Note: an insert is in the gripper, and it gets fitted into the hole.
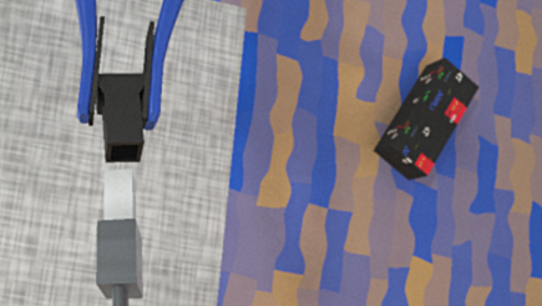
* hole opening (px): [124, 152]
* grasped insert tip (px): [120, 175]
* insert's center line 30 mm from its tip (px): [120, 290]
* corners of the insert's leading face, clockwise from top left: [104, 170], [132, 168], [135, 180], [108, 181]
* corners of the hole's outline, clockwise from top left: [111, 145], [139, 144], [136, 159], [109, 160]
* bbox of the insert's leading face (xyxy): [104, 168, 135, 181]
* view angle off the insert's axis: 64°
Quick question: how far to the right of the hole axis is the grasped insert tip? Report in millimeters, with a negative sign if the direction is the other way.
-1.6
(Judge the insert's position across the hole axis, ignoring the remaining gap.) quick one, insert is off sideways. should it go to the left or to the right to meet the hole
to the right
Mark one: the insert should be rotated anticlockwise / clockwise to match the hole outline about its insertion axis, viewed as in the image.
clockwise
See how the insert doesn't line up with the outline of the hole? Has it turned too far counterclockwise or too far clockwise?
counterclockwise
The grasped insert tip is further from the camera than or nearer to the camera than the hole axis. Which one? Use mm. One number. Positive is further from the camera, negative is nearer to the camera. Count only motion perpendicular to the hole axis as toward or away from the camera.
-2.9
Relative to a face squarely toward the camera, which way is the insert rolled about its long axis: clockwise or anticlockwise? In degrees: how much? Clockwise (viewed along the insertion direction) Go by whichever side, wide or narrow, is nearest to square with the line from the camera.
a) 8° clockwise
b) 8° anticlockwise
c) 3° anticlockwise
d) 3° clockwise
b
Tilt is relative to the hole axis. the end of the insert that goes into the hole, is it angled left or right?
right
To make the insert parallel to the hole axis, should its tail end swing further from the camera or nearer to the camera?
nearer
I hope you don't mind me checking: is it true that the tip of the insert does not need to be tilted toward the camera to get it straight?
Yes
